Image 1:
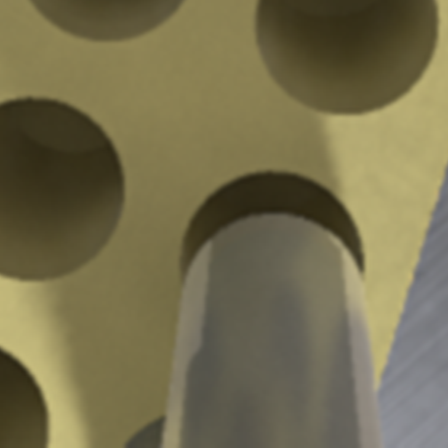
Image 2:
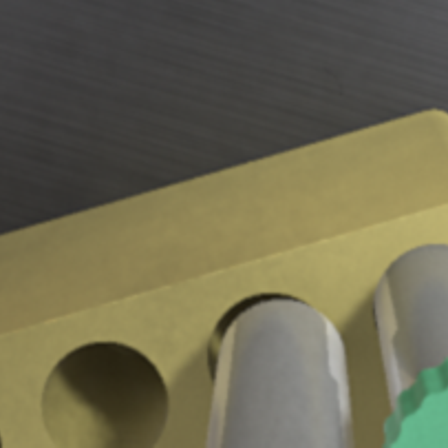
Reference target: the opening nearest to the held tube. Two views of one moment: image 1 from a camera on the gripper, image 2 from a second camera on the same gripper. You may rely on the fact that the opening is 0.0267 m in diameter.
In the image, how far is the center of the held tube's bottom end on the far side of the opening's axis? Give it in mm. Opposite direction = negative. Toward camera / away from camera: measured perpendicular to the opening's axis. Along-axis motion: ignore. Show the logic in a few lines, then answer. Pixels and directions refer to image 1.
Image 1: leading end at (273,302), opening at (272,262)
Image 2: leading end at (282,361), opening at (271,356)
Let g be the gap along the axis, d the offset away from image 1's camera, and s the offset to the right in image 1
s ≈ 0.1 mm
In image 1 it looks 5.2 mm out along the axis: 0.38 g + 0.93 d = 5.2
In image 2 it looks 0.8 mm out along the axis: 0.4 g - 0.56 d - 0.73 s = 0.8
Solving: g = 6.4 mm, d = 3.0 mm
Final answer: 3.0
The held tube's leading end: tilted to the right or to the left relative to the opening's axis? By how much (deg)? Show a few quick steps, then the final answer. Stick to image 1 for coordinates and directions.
Leading end at (273,302)
30 mm back along its center line: (273,408)
If it were straight, that would be at (275,408)
The difference has a component of 2.2 px to the left
At about 8.16 px/mm, that's 2.2 / 8.16 = 0.3 mm
Its back end leans asin(0.3 / 30) = 1° that way, so its leading end points to the right
Final answer: Right, 1°
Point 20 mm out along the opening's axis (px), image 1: (273,324)
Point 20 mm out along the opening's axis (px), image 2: (268,401)
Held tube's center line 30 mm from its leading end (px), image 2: (280,436)
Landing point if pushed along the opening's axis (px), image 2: (282,347)
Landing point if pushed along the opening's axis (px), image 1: (273,283)
